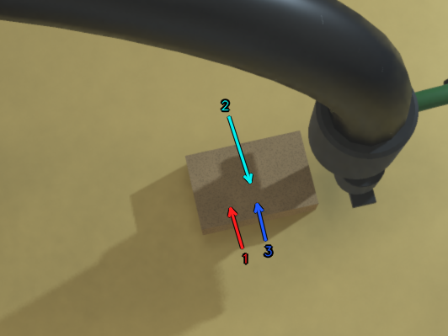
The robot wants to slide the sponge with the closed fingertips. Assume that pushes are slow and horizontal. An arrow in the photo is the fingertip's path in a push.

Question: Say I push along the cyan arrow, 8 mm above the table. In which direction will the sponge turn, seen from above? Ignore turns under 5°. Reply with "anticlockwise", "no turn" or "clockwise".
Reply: no turn
